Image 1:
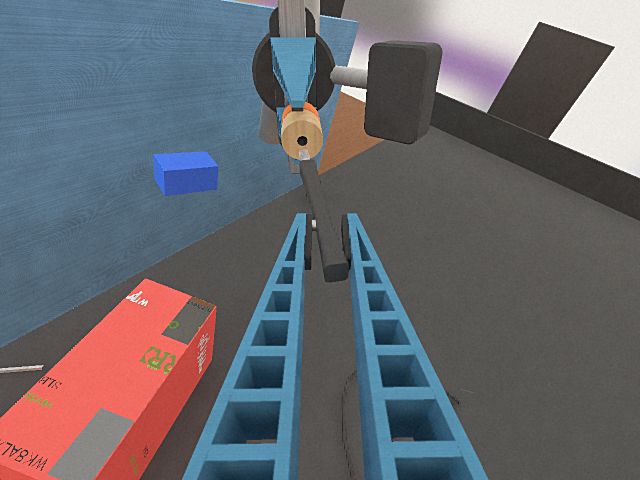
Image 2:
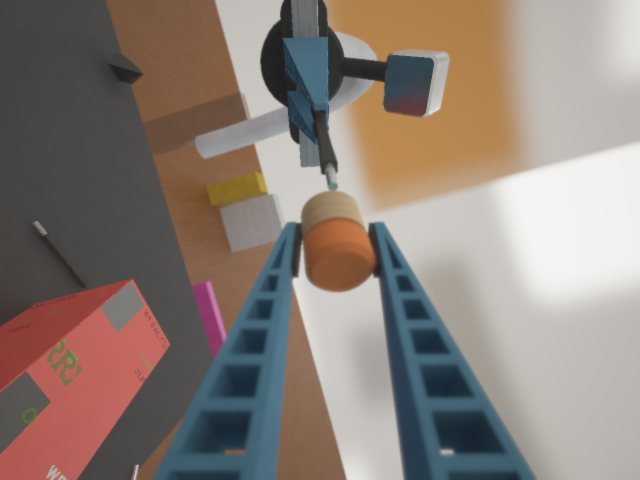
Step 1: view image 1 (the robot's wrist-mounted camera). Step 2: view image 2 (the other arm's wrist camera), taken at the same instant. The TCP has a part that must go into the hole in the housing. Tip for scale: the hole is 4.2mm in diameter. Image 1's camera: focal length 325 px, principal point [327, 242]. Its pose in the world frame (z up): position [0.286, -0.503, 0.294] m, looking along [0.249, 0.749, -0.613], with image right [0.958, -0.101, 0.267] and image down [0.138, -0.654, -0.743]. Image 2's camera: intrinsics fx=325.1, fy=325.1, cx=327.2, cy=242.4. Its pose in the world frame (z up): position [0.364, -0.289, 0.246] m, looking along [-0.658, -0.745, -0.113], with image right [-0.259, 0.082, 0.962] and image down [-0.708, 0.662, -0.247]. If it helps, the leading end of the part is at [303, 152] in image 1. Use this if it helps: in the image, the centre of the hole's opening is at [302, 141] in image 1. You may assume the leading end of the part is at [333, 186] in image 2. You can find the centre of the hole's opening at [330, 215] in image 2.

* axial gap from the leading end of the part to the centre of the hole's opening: 16.5 mm
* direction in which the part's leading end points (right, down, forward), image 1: [-0.18, -0.67, 0.72]
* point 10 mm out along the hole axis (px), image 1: [303, 151]
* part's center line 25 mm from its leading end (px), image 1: [313, 187]
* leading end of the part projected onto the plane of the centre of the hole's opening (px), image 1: [302, 134]
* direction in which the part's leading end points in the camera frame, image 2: [0.11, 0.72, -0.69]
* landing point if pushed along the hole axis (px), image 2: [339, 215]
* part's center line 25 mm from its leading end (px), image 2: [325, 148]
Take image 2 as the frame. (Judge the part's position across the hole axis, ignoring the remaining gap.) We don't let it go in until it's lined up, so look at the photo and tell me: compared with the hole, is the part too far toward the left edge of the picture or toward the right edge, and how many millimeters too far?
Toward the right edge, 2.8 mm
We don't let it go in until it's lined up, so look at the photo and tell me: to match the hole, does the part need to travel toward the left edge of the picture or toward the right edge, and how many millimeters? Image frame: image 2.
Toward the left edge, 2.8 mm
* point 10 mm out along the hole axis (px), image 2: [326, 197]
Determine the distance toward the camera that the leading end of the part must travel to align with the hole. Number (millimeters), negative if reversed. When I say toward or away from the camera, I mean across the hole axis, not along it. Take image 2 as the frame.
0.5
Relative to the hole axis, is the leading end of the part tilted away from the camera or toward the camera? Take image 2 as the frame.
away
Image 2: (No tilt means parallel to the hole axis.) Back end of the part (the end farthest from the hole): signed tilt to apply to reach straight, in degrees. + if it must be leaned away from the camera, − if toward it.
5.1°
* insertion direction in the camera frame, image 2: [0.11, 0.66, -0.75]
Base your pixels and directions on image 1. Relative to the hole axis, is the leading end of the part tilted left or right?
left
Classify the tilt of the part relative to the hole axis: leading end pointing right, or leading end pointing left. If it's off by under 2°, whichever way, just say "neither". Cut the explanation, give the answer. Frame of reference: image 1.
left
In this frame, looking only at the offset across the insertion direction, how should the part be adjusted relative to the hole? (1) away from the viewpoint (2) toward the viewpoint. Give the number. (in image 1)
1
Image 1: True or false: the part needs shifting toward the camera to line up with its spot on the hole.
False
